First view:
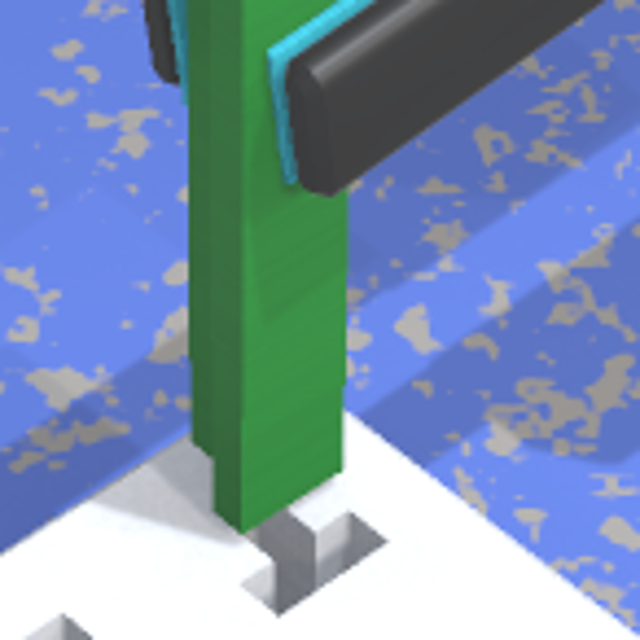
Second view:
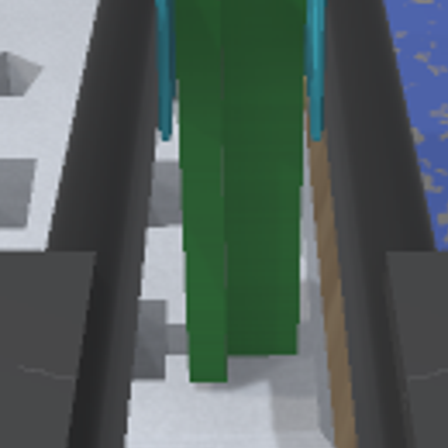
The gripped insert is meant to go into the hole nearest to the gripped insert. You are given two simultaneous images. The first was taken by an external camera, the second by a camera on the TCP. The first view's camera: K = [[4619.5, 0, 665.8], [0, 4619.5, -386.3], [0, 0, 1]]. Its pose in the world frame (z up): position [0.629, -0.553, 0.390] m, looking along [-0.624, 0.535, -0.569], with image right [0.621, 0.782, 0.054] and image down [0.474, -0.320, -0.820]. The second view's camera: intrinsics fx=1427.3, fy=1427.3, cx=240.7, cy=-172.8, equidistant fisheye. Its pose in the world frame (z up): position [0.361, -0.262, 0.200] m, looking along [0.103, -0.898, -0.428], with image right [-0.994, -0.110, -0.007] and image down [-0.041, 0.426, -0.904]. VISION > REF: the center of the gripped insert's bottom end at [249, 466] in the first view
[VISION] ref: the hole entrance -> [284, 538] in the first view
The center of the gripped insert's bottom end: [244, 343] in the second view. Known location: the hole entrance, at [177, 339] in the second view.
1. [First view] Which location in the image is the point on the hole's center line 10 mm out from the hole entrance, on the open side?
[285, 460]
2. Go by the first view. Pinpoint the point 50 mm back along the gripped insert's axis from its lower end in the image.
[250, 55]
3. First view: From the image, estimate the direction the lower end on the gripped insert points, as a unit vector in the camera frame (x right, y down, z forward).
[-0.05, 0.82, 0.57]
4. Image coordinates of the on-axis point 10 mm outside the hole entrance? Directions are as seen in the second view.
[174, 279]
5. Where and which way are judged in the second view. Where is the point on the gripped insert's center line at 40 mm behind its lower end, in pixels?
[241, 64]
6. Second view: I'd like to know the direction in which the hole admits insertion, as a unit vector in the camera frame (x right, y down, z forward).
[0.01, 0.90, 0.43]
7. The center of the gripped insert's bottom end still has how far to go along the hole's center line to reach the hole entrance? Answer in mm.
1.7 mm
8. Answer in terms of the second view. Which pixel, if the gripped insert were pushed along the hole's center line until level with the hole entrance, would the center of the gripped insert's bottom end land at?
[244, 354]
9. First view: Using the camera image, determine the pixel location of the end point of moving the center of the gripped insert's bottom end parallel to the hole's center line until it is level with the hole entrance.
[249, 480]
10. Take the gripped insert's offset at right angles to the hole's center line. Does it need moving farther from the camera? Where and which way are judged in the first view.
No.
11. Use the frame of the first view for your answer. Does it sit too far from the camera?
Yes.
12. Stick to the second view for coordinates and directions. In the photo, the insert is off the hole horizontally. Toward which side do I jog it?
The left side
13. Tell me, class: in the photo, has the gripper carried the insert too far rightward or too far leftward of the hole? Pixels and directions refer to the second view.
It has carried it too far rightward.
